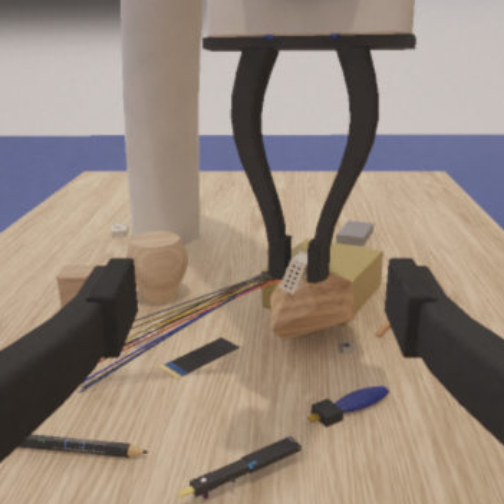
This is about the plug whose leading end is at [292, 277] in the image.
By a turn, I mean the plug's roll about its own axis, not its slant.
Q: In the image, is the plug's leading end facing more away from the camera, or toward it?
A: toward
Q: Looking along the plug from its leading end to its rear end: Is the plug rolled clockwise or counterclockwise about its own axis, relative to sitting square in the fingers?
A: clockwise
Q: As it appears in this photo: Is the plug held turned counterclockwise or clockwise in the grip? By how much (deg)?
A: 20° clockwise
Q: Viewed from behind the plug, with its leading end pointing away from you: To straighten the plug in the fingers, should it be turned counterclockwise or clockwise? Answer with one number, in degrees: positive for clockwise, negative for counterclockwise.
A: 20
